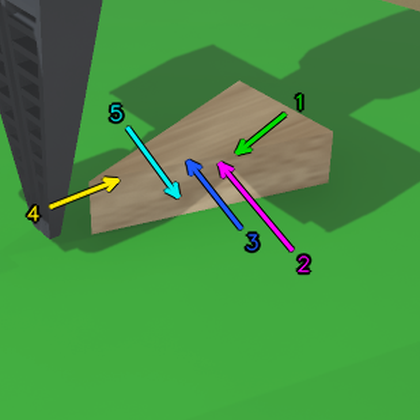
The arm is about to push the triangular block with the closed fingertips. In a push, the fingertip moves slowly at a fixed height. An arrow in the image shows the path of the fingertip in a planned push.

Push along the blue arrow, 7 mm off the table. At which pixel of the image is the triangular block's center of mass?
(223, 154)

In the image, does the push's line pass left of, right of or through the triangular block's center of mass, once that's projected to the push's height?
Left of it

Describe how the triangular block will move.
It slides, and turns clockwise by about 40° (seen from above).
